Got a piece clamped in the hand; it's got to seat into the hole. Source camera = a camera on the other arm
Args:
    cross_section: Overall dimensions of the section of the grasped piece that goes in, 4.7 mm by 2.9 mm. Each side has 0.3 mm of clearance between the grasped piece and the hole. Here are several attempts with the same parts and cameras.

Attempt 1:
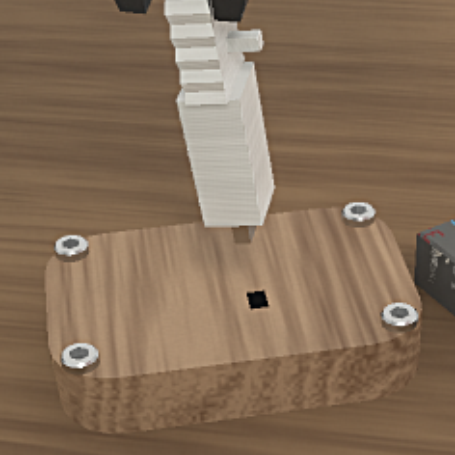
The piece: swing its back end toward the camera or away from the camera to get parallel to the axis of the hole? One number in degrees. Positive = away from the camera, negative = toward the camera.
+2
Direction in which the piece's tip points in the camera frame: [0.13, 0.66, 0.74]

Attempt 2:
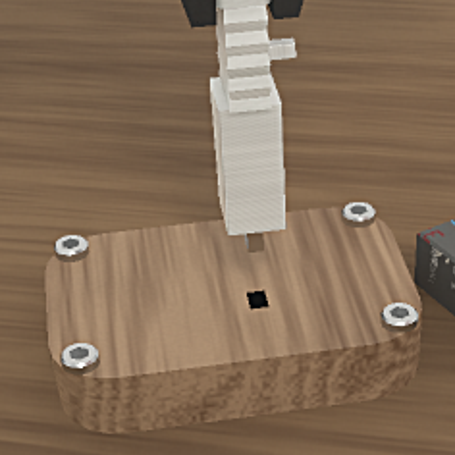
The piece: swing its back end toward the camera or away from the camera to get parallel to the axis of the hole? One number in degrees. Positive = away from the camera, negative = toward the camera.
0
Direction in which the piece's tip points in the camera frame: [0.02, 0.69, 0.72]
